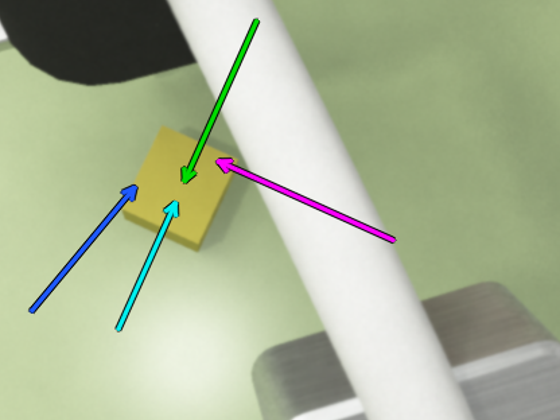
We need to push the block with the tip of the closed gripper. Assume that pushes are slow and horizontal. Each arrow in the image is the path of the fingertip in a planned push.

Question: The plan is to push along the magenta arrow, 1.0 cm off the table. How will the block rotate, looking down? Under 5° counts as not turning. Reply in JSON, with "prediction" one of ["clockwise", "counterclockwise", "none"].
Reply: {"prediction": "counterclockwise"}
